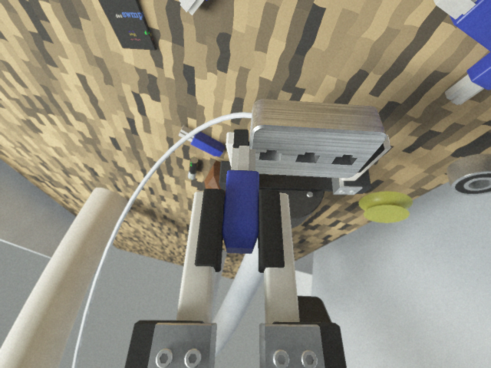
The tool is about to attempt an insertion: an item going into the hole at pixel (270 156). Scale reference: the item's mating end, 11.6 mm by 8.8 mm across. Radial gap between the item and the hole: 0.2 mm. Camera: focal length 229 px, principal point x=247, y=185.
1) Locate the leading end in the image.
x=244, y=152
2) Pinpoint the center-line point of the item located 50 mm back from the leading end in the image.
x=239, y=249
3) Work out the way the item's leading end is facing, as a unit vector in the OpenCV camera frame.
[0.03, -0.87, 0.50]
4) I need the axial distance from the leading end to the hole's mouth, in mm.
4.4 mm
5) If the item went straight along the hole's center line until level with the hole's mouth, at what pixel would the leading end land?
x=244, y=145
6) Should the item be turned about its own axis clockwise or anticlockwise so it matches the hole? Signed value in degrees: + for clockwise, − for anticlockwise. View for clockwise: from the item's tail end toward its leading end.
1
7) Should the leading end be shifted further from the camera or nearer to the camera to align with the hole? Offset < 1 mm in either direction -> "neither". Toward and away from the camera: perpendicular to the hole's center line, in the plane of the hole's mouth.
further
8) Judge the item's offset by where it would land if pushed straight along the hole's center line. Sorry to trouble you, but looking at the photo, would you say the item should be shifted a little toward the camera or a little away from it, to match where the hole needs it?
away
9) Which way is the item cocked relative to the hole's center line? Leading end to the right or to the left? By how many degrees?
0°
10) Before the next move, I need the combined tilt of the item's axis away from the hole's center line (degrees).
0°
